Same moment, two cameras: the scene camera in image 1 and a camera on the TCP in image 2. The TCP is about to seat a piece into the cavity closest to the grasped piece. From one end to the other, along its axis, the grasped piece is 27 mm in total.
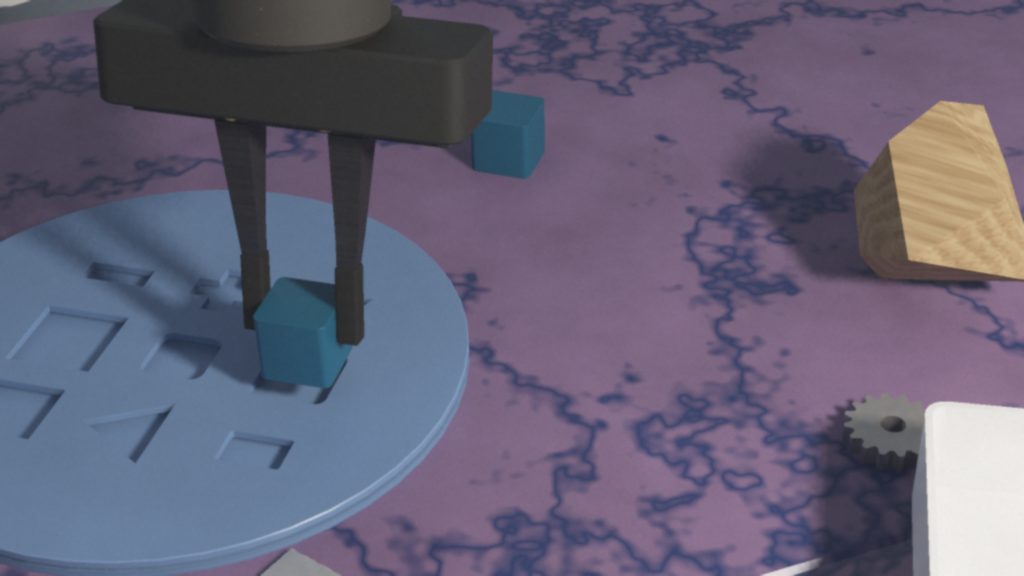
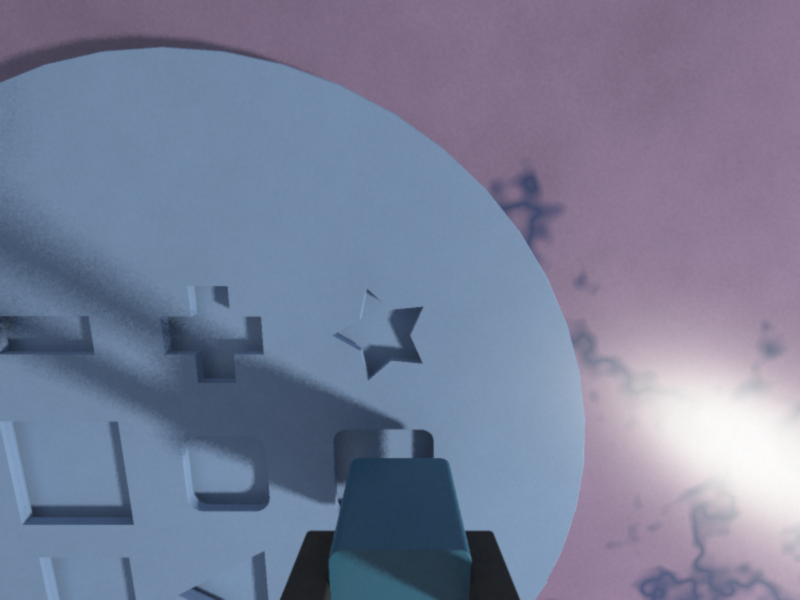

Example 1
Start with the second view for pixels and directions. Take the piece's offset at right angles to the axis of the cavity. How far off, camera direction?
1.6 mm too far from the camera.
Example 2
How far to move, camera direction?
1.6 mm toward the camera.
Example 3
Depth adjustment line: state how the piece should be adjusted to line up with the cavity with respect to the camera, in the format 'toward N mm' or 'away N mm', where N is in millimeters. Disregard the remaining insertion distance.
toward 1.6 mm
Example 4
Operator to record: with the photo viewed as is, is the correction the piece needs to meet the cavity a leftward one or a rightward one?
Leftward
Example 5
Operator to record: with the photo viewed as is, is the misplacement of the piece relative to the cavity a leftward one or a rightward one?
Rightward
